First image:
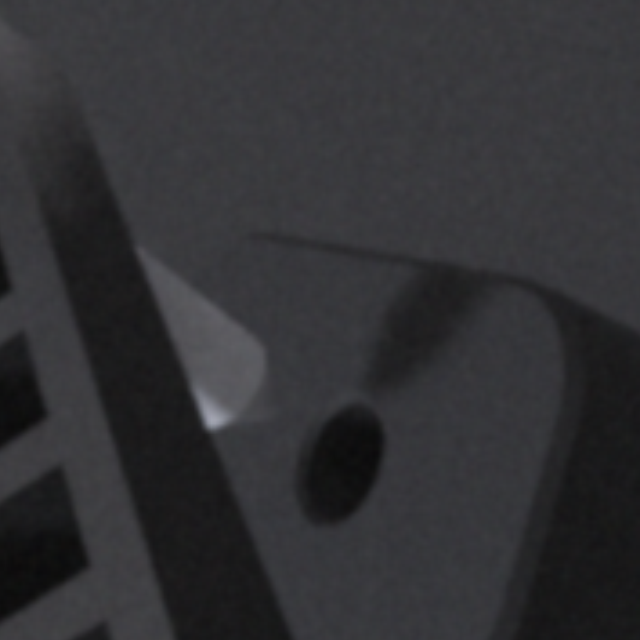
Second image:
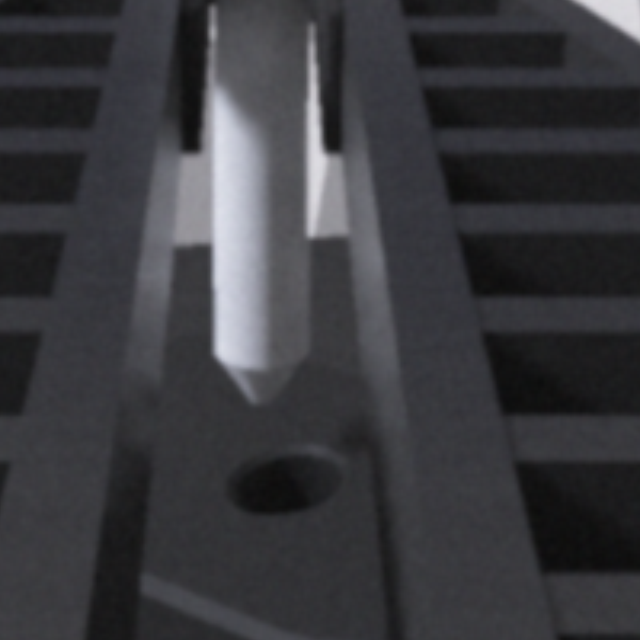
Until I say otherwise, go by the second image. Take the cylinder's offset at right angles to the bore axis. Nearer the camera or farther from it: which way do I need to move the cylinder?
Nearer the camera.
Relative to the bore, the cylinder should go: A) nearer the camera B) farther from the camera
A
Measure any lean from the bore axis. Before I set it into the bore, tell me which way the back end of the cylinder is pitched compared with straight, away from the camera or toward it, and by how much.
Away from the camera by 3°
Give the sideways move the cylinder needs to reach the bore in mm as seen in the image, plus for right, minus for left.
+0.6 mm
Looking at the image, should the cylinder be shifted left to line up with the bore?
No
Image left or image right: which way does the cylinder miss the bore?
Image left
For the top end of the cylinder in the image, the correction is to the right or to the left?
left
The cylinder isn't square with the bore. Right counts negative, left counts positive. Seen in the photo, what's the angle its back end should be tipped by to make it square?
11°
